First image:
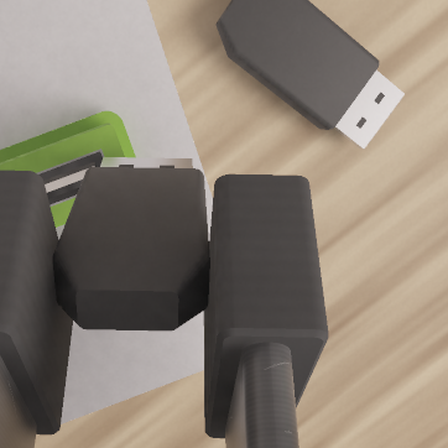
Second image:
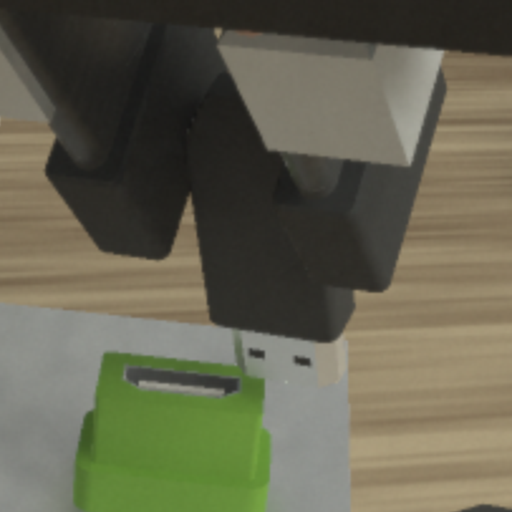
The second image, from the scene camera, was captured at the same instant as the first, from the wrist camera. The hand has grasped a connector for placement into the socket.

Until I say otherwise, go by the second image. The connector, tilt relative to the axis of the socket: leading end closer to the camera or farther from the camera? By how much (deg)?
farther, 11°
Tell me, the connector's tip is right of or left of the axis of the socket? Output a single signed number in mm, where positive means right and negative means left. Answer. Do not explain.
13.5
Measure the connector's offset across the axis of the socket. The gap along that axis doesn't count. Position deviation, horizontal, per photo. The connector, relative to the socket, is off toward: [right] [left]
Right
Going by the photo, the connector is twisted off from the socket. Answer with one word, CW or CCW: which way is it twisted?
CW
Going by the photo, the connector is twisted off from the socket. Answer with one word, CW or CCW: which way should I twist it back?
CCW
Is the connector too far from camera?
No
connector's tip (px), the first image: [148, 170]
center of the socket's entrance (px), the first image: [64, 182]
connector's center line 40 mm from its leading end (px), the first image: [128, 304]
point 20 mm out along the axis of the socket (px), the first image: [57, 200]
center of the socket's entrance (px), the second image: [181, 382]
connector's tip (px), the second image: [288, 372]
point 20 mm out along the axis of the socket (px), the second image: [196, 242]
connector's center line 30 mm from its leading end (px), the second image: [265, 172]
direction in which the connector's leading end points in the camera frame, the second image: [0.14, 0.68, 0.72]
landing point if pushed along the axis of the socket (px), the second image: [284, 403]
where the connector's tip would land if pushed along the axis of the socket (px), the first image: [145, 168]
